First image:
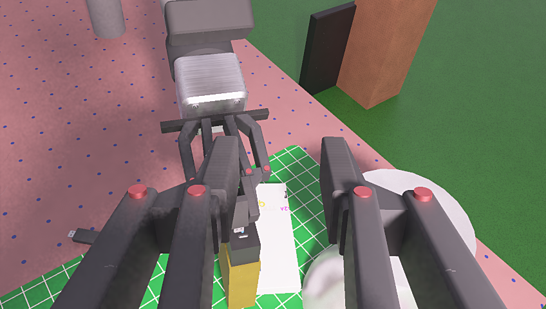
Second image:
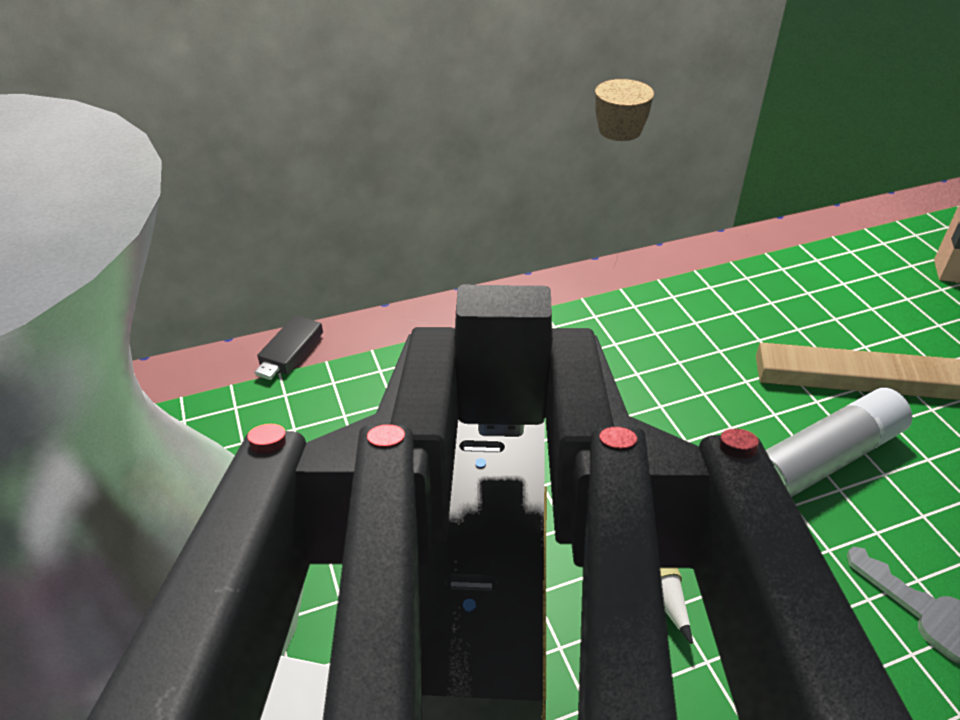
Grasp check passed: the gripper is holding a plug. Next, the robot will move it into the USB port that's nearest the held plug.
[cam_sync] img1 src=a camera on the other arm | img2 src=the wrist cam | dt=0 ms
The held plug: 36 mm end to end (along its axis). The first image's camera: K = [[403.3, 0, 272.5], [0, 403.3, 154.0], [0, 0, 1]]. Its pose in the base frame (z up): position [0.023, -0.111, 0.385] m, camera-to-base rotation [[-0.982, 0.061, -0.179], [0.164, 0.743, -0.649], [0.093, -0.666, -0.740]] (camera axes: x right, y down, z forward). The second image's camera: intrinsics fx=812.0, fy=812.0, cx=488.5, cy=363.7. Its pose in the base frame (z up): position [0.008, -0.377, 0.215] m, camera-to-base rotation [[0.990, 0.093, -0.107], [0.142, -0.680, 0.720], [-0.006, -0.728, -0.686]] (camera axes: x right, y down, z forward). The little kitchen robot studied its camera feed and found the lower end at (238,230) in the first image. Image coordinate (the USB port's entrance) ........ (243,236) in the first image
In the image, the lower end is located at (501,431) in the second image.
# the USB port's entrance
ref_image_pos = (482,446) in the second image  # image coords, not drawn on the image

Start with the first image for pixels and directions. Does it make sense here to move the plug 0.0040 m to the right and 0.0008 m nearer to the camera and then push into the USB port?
Not yet. Swing the plug's back end 3° to the right and 9° nearer to the camera, pivoting on its lower end. Twist it 2° clockwise, as seen from its back end. Then make that move, and slide it straight in.

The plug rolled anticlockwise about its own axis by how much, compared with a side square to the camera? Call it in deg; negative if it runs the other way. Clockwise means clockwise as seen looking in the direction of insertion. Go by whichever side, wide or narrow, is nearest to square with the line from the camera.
12
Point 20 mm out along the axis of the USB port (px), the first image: (244,222)
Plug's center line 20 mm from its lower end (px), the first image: (238,213)
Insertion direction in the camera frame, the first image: [-0.09, 0.67, 0.74]
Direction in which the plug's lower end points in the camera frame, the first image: [-0.04, 0.78, 0.63]
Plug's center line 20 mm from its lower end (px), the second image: (502,364)
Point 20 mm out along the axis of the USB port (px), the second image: (480,369)
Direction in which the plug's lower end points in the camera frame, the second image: [0.00, 0.61, 0.80]
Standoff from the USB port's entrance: 0.0063 m
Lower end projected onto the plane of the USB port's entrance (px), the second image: (500,454)
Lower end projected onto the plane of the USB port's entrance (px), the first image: (238,234)
